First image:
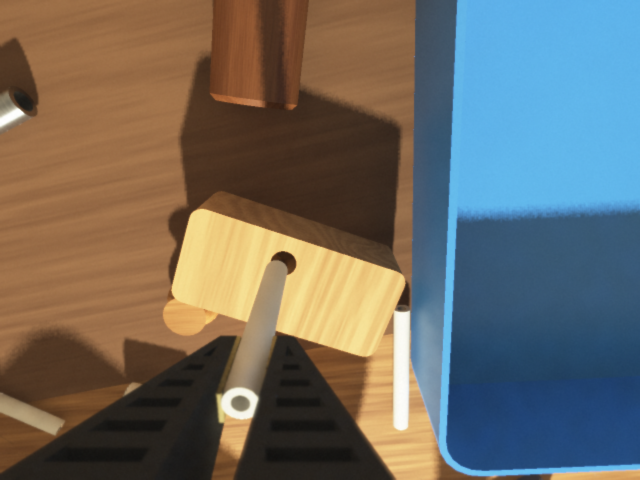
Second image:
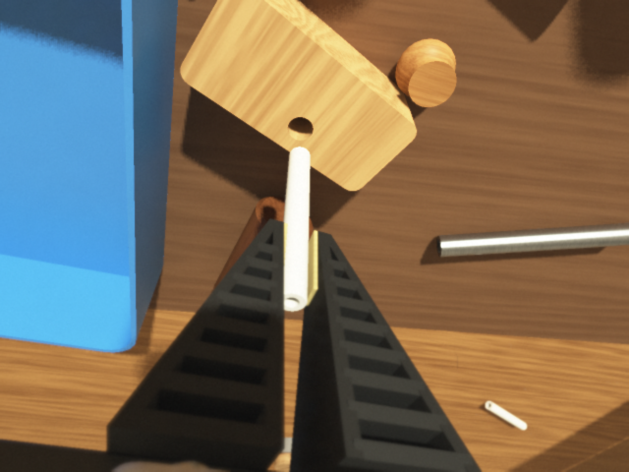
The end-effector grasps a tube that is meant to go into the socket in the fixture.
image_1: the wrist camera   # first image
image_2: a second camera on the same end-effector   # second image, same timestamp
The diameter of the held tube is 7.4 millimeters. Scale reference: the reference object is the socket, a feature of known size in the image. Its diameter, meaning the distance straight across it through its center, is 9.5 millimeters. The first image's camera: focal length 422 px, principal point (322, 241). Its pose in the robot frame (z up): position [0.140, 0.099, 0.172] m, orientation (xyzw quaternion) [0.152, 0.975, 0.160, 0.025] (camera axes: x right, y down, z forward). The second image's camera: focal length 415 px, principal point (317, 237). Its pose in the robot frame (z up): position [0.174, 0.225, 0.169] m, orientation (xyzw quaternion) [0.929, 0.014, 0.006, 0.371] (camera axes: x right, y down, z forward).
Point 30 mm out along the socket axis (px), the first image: (274, 301)
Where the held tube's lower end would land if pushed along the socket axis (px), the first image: (280, 256)
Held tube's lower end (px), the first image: (276, 270)
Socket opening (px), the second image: (300, 128)

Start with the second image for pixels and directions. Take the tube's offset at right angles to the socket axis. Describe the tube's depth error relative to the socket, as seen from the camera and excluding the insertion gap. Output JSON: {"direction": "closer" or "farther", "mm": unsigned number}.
{"direction": "farther", "mm": 3.0}

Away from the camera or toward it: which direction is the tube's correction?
Toward the camera.
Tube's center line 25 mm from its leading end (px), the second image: (297, 200)

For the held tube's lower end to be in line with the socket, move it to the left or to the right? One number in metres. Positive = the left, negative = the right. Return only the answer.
0.0002
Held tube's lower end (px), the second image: (299, 156)
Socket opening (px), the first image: (283, 263)
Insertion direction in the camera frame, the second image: [0.00, -0.69, 0.73]
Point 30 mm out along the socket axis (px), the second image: (297, 176)
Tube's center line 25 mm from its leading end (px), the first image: (266, 306)
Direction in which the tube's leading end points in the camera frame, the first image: [0.00, -0.32, 0.95]
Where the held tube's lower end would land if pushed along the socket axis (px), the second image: (300, 136)
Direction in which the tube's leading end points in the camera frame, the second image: [0.00, -0.69, 0.73]
